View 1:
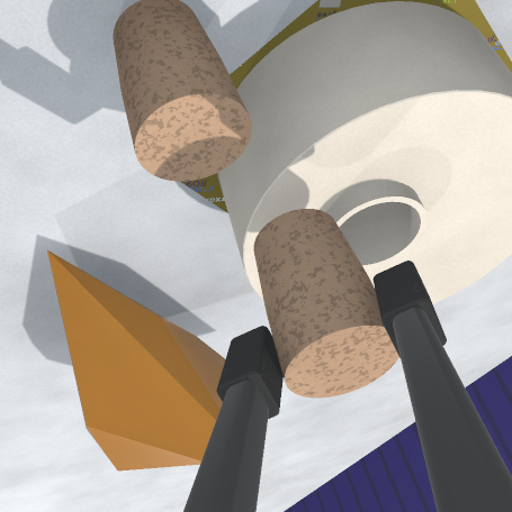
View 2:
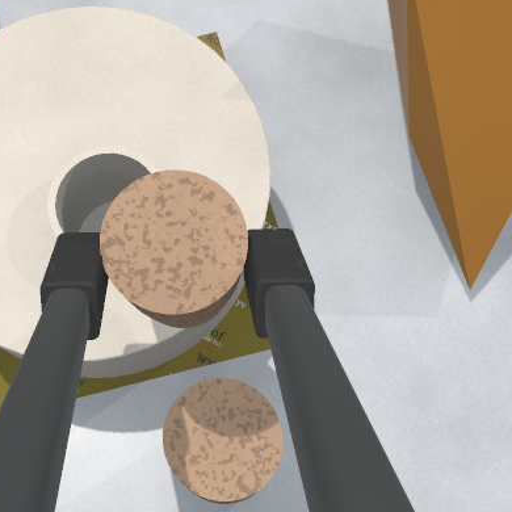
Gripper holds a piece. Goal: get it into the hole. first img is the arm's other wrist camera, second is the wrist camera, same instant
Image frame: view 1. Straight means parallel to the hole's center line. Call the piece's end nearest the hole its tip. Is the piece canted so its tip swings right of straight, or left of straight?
Left

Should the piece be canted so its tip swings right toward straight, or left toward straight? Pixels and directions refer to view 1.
Right

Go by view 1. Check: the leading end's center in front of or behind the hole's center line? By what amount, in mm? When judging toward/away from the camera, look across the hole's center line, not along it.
In front, 18.4 mm

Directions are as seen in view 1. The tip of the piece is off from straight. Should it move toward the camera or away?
toward

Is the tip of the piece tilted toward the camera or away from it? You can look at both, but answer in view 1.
away
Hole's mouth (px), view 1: (376, 235)
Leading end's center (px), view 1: (295, 240)
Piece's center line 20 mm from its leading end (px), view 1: (319, 301)
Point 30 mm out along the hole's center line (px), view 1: (416, 323)
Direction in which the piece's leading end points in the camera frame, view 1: [-0.27, -0.74, 0.62]
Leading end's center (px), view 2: (183, 279)
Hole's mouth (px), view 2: (107, 202)
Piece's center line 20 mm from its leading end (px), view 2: (178, 260)
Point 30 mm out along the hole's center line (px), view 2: (92, 158)
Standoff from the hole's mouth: 5.8 mm
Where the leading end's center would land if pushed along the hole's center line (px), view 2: (183, 284)
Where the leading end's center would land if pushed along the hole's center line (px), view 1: (290, 223)

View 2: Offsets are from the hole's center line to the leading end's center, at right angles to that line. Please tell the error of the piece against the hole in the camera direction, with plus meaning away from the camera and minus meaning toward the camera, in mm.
-24.0 mm
